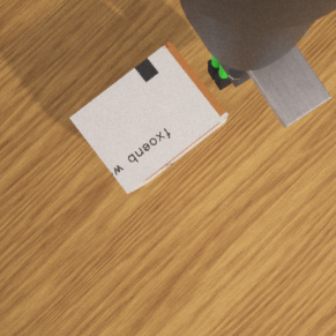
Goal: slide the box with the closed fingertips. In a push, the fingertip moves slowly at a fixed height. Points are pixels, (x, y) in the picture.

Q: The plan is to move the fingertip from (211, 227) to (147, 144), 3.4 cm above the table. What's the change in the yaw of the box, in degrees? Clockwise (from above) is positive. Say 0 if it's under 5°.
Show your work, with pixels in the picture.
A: In the picture, it goes mostly up.
The center of mass is at (157, 120).
The push's line passes left of the center of mass.
Pushing up, left of the center of mass, turns it clockwise.
Answer: 13
